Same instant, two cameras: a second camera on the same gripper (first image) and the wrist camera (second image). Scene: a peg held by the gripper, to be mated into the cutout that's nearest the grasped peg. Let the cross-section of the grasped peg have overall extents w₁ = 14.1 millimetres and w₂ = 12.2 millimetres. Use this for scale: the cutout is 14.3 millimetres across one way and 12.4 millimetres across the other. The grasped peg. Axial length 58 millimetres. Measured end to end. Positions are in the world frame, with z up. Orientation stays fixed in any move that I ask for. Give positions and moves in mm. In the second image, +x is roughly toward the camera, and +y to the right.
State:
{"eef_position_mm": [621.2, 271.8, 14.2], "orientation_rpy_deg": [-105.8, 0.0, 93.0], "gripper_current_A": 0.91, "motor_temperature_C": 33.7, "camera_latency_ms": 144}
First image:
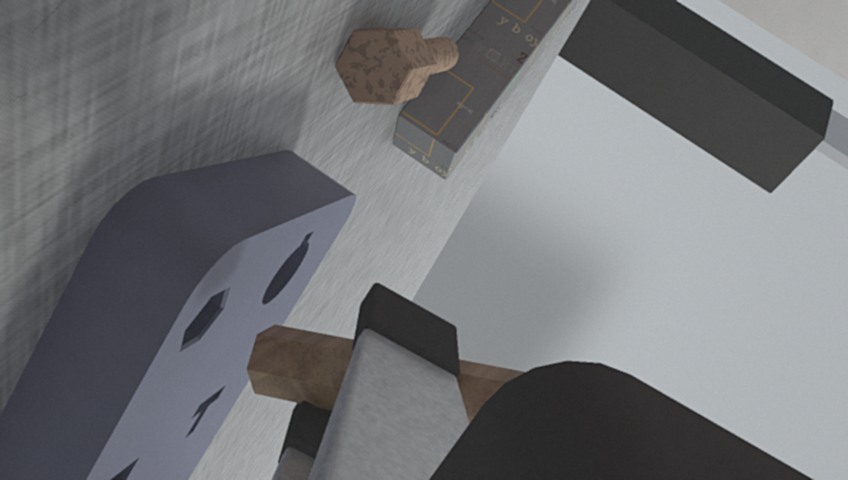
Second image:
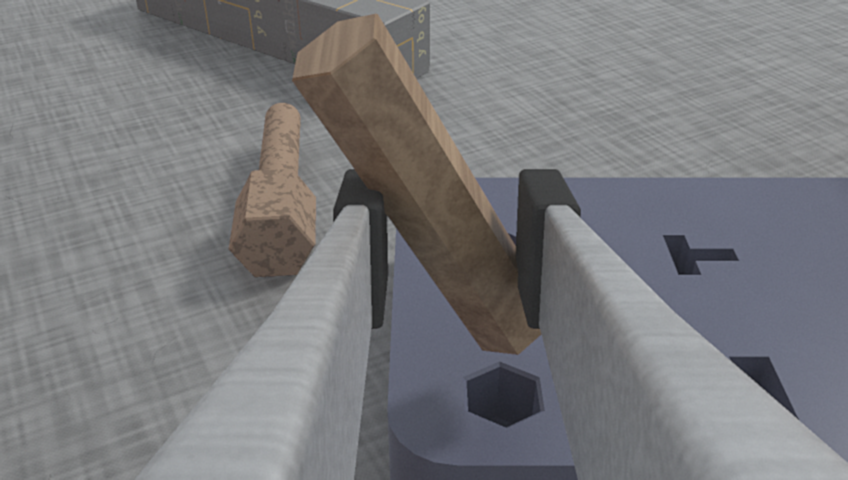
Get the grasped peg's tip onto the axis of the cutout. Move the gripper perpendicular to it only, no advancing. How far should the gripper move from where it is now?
[3.4, -1.3, 0.0]
